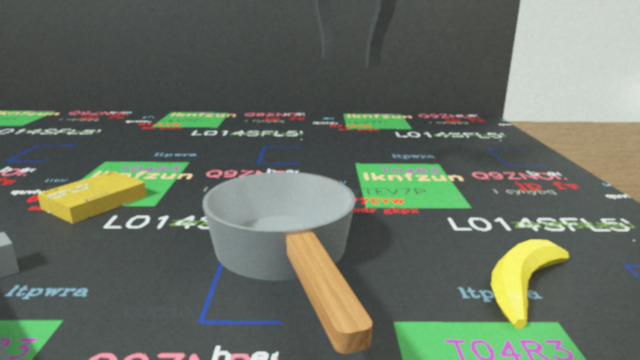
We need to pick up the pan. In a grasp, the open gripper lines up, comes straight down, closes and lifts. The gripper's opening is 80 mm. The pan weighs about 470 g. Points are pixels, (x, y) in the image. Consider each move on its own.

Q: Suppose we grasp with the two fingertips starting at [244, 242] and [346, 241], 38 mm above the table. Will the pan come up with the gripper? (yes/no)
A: no

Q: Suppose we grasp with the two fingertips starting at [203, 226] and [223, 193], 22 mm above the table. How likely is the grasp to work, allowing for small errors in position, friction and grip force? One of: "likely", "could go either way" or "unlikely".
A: unlikely
